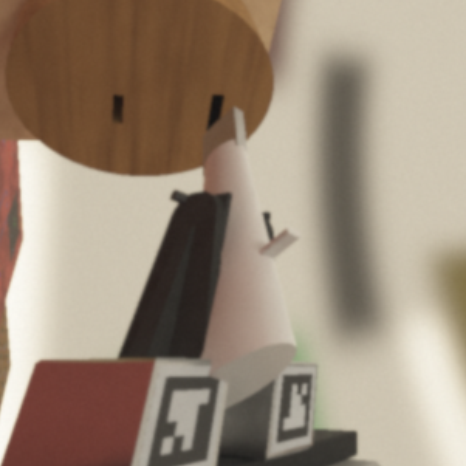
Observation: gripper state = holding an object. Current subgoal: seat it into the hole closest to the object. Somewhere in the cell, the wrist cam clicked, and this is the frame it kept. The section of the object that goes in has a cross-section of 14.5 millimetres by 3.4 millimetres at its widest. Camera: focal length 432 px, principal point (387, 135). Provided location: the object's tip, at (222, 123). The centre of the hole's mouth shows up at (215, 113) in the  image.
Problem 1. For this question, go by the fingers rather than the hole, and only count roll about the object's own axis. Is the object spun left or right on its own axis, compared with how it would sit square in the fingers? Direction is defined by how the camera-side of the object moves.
left
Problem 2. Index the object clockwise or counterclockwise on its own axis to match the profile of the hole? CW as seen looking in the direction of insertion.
counterclockwise
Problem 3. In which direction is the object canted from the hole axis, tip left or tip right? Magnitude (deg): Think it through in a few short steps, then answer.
Tip at (222, 123)
50 mm back along its center line: (230, 257)
If it were straight, that would be at (256, 256)
The difference has a component of 25.6 px left
At about 4.68 px/mm, that's 25.6 / 4.68 = 5.5 mm
Its tail end leans asin(5.5 / 50) = 6° that way, so its tip points right
Answer: right, 6°
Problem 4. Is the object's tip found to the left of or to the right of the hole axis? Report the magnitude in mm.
right, 1.5 mm
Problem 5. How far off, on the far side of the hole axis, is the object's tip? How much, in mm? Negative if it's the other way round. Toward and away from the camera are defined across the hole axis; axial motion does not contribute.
-3.4
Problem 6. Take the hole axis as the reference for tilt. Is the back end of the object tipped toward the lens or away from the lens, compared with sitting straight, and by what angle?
Toward the lens, 3°
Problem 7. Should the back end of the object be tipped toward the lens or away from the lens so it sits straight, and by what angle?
Away from the lens, 3°
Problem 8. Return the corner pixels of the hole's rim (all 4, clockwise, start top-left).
(212, 94), (224, 95), (217, 131), (205, 130)
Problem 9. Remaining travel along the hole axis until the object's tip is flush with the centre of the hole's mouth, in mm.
9.9 mm
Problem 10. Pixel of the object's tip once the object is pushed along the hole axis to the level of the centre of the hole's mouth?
(217, 104)
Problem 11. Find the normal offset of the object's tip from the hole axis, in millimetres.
3.7 mm
